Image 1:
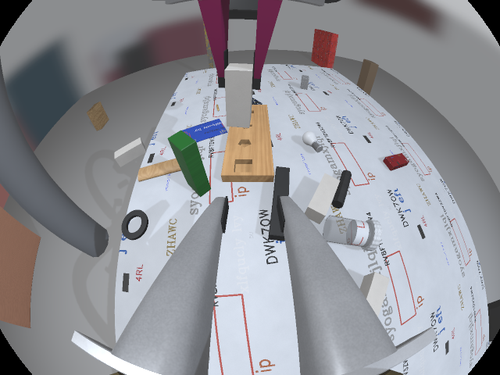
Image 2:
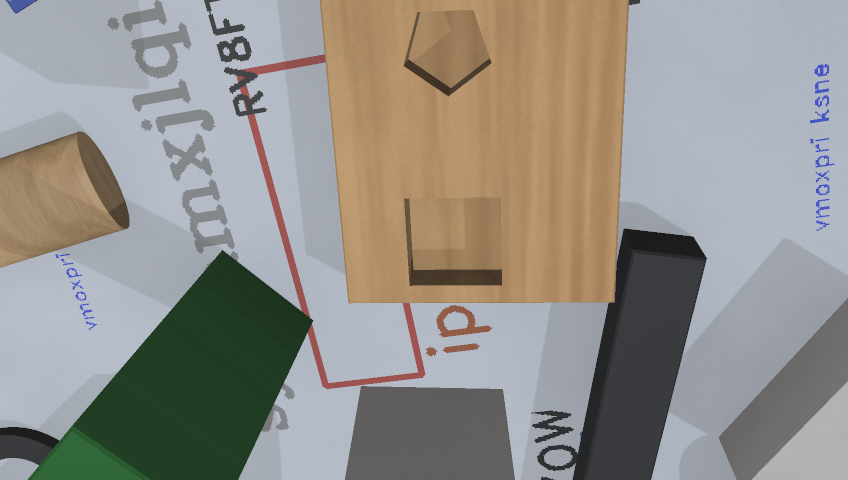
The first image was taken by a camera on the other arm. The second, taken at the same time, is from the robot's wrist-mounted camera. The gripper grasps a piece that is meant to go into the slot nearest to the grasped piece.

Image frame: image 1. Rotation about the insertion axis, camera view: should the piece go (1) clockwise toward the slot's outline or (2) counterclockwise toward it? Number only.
2

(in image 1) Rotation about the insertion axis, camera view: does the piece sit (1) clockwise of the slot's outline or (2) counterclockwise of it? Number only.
1

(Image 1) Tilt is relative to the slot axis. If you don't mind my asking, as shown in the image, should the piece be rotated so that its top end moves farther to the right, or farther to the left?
Its top end should move 4° farther to the left.

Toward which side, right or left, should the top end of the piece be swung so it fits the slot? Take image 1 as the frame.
left

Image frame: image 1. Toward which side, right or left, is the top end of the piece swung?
right

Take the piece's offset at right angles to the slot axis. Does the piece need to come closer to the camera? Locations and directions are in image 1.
No.

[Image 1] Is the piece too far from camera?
No
